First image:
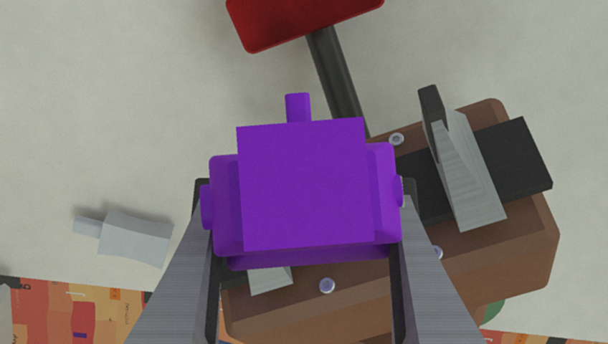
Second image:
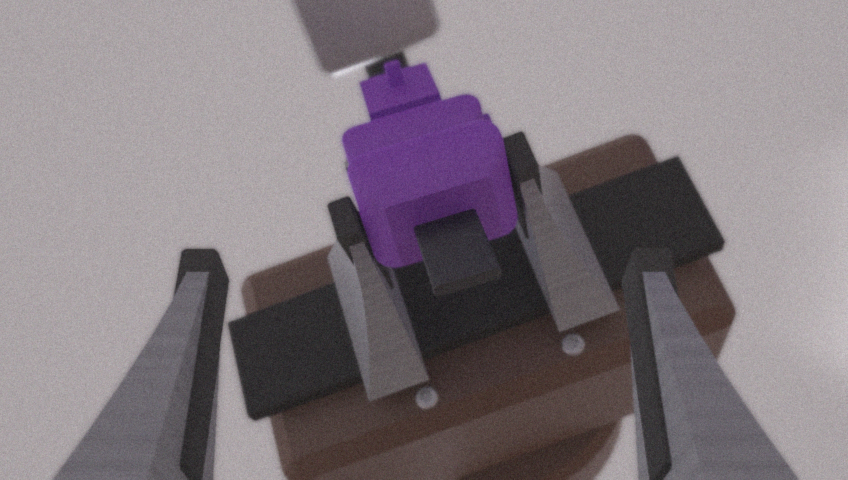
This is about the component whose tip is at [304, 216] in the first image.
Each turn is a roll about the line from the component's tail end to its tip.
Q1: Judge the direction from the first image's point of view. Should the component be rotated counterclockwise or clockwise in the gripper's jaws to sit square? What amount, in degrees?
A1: 5° clockwise

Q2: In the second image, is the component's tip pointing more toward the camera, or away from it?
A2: Toward

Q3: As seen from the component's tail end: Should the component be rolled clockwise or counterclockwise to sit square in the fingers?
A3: Clockwise

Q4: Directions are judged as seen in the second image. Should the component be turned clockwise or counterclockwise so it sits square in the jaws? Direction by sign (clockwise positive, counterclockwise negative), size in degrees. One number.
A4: -5
